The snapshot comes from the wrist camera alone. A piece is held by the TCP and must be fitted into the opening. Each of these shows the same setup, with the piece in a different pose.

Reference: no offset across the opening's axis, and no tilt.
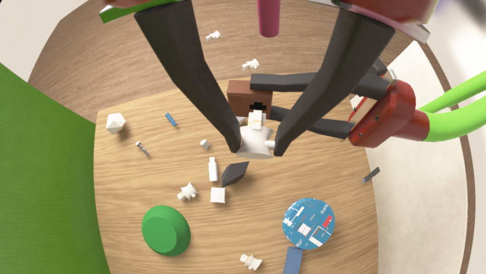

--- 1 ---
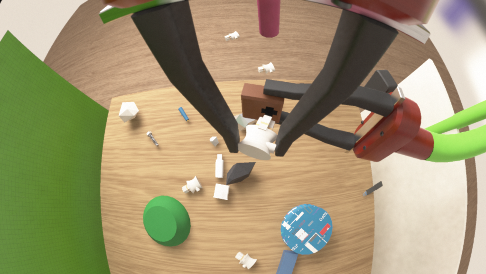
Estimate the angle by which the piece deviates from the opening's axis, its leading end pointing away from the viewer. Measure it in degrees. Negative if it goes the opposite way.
17
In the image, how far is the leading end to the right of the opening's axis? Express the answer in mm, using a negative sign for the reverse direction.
-0.3
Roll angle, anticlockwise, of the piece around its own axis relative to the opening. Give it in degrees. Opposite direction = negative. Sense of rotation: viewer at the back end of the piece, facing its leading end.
0
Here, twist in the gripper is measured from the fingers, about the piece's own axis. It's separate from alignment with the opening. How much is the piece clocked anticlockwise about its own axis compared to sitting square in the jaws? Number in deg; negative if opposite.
-3
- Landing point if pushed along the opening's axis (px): [268, 111]
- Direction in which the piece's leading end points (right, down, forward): [0.37, -0.68, 0.64]

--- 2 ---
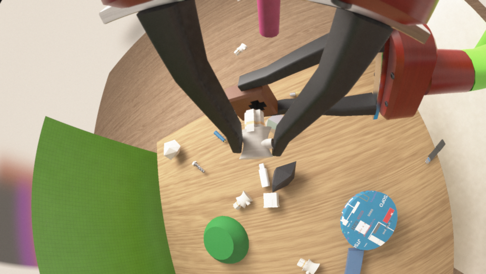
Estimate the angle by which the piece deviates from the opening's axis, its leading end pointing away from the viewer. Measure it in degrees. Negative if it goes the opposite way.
-13
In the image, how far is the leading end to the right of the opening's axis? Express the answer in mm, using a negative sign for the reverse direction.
-2.7
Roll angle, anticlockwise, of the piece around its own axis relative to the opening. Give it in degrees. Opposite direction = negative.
2
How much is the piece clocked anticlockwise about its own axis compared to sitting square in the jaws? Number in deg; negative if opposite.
28
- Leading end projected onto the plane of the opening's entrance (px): [254, 102]
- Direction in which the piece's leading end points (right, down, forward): [-0.02, -0.98, 0.22]

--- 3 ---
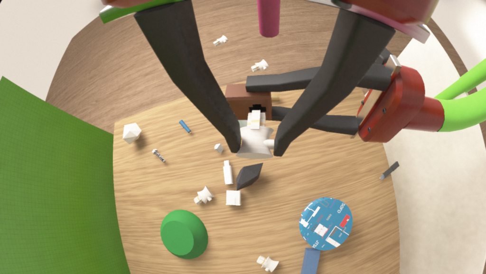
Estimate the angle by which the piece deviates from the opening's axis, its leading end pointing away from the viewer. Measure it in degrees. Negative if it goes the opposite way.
0
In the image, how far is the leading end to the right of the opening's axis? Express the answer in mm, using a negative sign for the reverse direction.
-0.1
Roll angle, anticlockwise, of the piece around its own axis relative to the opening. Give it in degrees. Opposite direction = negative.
0
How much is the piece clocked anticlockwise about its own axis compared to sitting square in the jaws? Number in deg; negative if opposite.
8
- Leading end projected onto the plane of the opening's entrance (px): [257, 109]
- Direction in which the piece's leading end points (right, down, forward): [0.09, -0.90, 0.42]

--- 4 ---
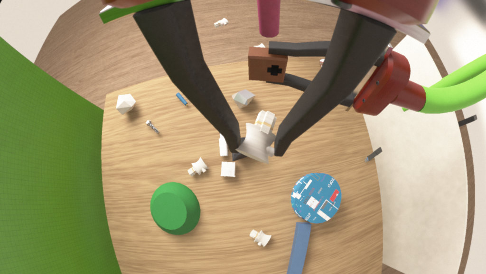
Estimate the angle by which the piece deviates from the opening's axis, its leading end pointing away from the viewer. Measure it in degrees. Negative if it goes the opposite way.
-6
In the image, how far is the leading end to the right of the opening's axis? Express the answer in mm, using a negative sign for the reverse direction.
-5.3
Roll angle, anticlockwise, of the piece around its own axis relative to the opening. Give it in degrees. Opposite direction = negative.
-21
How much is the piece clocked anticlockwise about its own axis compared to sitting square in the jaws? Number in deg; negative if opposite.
-20
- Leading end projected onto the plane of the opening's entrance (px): [269, 69]
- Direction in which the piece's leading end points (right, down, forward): [0.36, -0.90, 0.25]

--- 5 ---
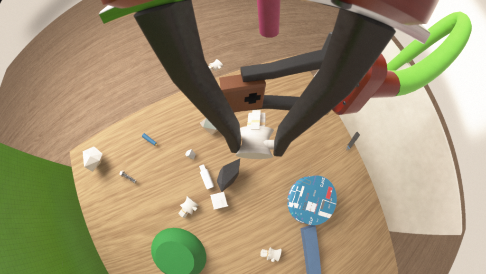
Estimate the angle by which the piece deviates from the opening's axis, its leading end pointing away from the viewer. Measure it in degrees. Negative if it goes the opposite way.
4
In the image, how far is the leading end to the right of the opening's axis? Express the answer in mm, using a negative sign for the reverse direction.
-0.3
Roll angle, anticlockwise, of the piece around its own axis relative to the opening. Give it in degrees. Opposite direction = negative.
11
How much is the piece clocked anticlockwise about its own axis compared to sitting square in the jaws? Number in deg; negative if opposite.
8
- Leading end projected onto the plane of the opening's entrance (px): [252, 99]
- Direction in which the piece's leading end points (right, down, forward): [0.10, -0.90, 0.43]
